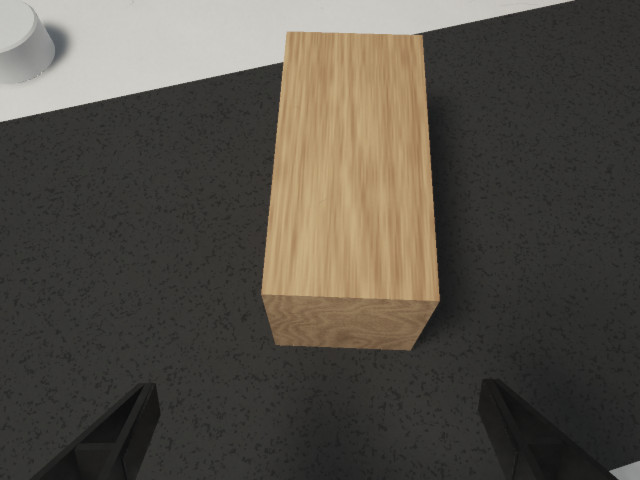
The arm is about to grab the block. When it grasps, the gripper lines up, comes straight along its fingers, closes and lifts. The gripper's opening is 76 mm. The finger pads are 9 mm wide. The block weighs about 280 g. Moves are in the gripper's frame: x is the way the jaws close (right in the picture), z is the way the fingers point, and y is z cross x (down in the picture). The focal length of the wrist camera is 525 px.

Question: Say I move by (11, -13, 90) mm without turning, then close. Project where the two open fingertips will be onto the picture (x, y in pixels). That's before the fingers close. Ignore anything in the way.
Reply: (247, 213) and (445, 211)

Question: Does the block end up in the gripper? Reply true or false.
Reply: true

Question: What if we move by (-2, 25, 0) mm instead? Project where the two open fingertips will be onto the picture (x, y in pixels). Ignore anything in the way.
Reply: (163, 478) and (460, 474)

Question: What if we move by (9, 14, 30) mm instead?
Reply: (220, 367) and (474, 364)

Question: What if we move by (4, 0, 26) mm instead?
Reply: (198, 335) and (467, 332)
